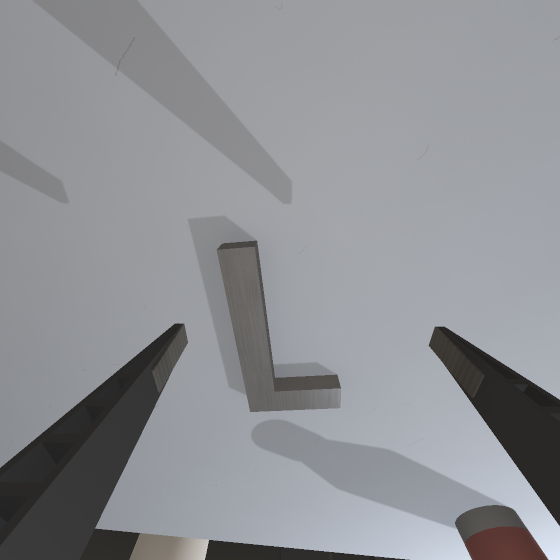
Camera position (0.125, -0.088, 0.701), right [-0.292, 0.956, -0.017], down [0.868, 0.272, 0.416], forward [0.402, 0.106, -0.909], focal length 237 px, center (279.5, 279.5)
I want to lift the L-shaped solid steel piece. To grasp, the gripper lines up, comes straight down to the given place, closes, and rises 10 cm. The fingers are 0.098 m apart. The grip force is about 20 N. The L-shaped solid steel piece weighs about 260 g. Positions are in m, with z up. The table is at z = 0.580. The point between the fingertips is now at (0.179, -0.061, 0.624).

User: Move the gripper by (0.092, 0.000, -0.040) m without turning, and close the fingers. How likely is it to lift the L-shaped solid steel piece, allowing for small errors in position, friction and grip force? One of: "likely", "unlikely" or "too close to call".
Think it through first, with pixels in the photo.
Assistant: Open fingertips: (189, 398) and (327, 401)
Their height above the table: 0.004 m
Way in: a finger hits the L-shaped solid steel piece at (330, 407).
Answer: unlikely
